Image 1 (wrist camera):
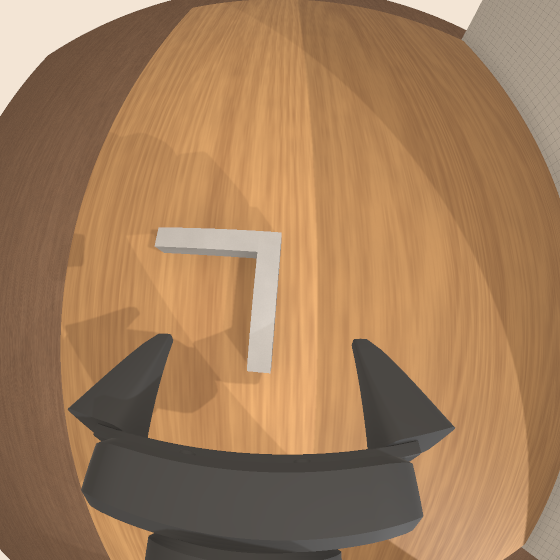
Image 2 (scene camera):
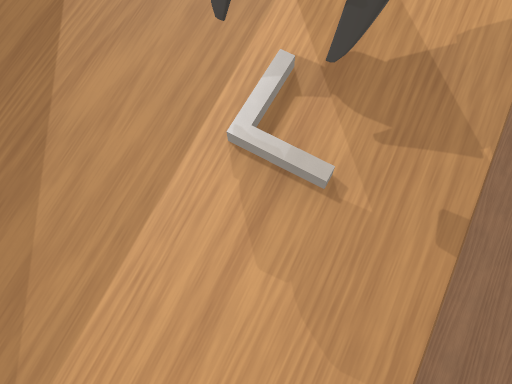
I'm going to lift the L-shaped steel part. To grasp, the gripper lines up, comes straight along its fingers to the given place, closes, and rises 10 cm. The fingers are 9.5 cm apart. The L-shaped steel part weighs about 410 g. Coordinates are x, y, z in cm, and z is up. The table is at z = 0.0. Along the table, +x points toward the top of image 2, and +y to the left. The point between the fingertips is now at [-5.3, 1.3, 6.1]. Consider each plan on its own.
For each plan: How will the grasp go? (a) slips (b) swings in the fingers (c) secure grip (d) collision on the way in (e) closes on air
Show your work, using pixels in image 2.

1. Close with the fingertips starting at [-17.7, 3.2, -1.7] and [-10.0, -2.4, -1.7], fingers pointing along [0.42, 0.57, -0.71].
Open fingertips: [253, 208] and [311, 132]
Their height above the table: -1.7 cm
Way in: a finger hits the table at [332, 134].
Answer: d

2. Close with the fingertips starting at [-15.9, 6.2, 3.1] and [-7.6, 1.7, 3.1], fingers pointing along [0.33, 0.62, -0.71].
Open fingertips: [215, 170] and [269, 83]
Their height above the table: 3.1 cm
Way in: clear.
Between the pads: nothing. They close 1.5 cm short of it.
Answer: e

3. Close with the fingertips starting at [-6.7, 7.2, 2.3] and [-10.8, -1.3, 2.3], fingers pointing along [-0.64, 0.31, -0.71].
Open fingertips: [207, 80] and [303, 119]
Their height above the table: 2.3 cm
Way in: clear.
Between the pads: nothing. They close 0.4 cm short of it.
Answer: e

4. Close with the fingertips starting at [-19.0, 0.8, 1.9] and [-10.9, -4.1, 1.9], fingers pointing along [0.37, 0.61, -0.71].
Open fingertips: [281, 209] and [335, 121]
Their height above the table: 1.9 cm
Way in: clear.
The fingers overlap it by 0.1 cm from their tips.
They meet a corner or a slope.
That's too steep for friction to hold.
Answer: a

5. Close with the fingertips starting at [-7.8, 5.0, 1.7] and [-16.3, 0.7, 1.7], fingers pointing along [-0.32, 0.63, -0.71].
Open fingertips: [232, 93] and [281, 180]
Their height above the table: 1.7 cm
Way in: clear.
The fingers overlap it by 0.5 cm from their tips.
They meet a corner or a slope.
That's too steep for friction to hold.
Answer: a

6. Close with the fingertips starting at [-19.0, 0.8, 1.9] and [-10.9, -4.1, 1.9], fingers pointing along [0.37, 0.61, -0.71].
Open fingertips: [281, 210] and [335, 122]
Their height above the table: 1.9 cm
Way in: clear.
The fingers overlap it by 0.2 cm from their tips.
They meet a corner or a slope.
That's too steep for friction to hold.
Answer: a

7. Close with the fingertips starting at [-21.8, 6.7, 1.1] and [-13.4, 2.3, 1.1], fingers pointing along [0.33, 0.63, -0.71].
Open fingertips: [209, 245] and [263, 152]
Their height above the table: 1.1 cm
Way in: a finger hits the L-shaped steel part at [274, 153].
Answer: d
